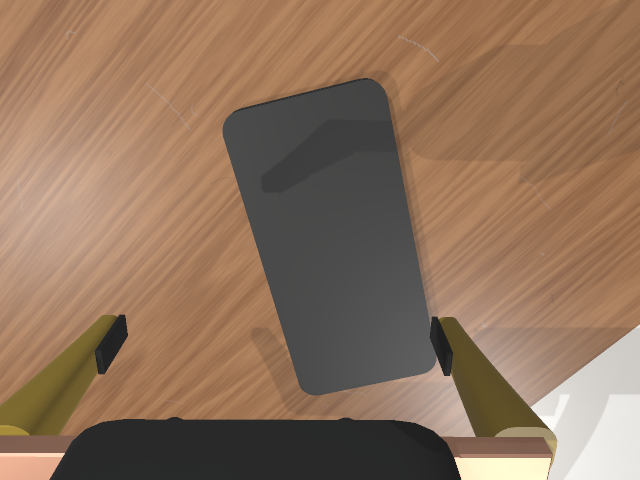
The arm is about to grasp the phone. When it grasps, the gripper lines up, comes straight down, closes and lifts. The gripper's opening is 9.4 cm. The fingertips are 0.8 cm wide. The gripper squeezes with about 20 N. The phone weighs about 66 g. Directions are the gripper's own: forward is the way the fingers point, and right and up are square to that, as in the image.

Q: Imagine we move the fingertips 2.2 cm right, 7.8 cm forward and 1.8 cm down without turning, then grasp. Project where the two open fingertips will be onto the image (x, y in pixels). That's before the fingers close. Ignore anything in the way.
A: (234, 271) and (439, 273)

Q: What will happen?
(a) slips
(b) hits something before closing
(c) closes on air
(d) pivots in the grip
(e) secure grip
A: e
